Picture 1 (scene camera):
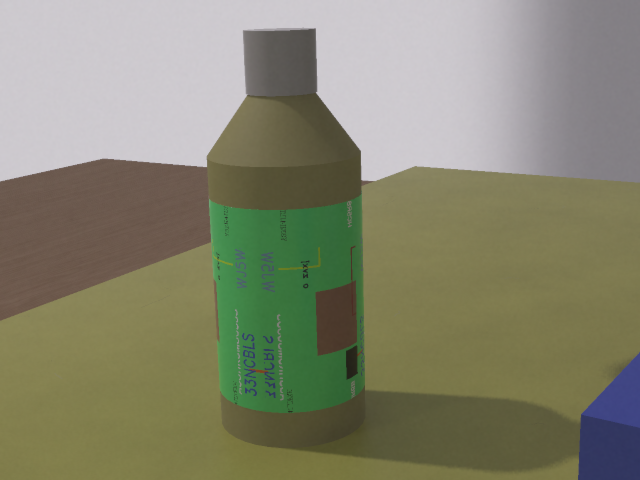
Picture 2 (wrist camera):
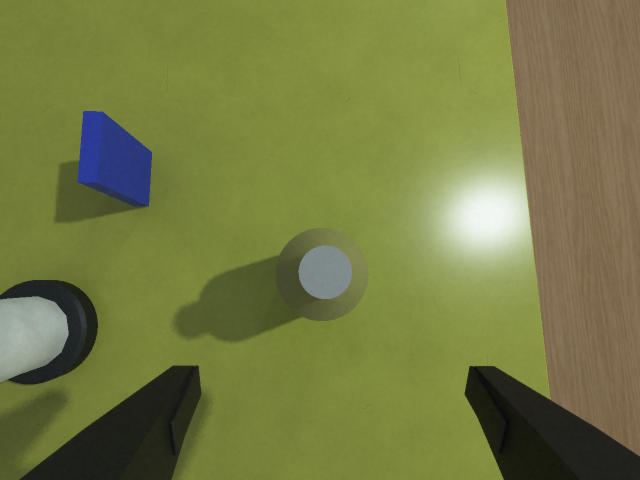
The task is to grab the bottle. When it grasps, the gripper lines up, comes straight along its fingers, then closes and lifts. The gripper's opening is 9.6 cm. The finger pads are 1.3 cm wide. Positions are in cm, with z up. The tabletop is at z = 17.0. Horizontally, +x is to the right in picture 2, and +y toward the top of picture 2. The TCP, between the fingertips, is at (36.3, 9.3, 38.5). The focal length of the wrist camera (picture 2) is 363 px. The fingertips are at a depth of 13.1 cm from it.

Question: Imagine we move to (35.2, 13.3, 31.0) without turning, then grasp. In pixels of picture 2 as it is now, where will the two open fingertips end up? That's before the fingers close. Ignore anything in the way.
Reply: (222, 271) and (389, 273)

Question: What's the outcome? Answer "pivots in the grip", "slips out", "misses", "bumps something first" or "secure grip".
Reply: secure grip

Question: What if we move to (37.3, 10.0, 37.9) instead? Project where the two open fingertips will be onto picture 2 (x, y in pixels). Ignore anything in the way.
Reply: (234, 356) and (487, 357)

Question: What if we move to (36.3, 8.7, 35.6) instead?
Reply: (219, 375) and (438, 376)

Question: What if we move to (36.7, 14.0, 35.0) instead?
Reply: (235, 255) and (439, 257)

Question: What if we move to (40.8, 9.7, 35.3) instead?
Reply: (323, 351) and (533, 351)
